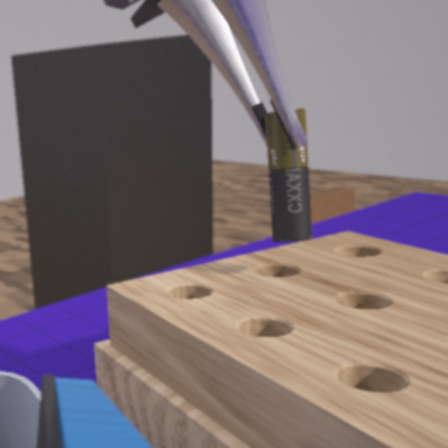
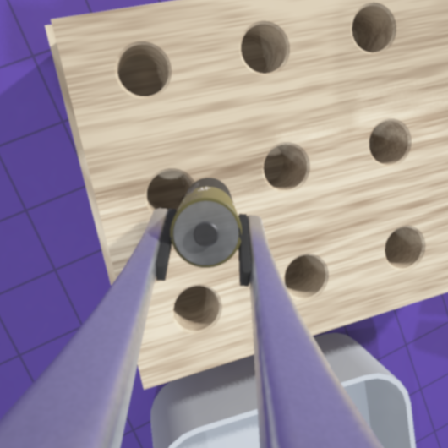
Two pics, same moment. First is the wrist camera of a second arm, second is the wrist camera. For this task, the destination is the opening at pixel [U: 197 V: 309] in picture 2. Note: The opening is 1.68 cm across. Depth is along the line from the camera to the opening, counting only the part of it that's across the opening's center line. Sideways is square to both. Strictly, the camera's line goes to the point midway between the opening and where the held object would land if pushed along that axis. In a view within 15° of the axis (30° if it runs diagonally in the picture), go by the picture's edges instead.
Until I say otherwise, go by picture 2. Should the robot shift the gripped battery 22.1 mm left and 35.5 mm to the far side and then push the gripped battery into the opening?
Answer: Not yet. Tilt the gripped battery's back end 9° right and 7° to the far side, pivoting on its tip. Then make that move, and guide it straight in.
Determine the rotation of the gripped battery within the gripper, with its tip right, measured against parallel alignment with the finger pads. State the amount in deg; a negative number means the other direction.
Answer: 0
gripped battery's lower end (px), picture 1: (292, 240)
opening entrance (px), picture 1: (189, 290)
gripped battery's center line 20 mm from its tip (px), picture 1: (289, 189)
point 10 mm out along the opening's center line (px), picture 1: (188, 266)
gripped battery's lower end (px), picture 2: (208, 200)
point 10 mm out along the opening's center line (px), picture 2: (202, 321)
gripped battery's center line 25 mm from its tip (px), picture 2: (207, 212)
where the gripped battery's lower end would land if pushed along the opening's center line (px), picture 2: (200, 193)
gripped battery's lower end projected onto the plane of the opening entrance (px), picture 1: (291, 276)
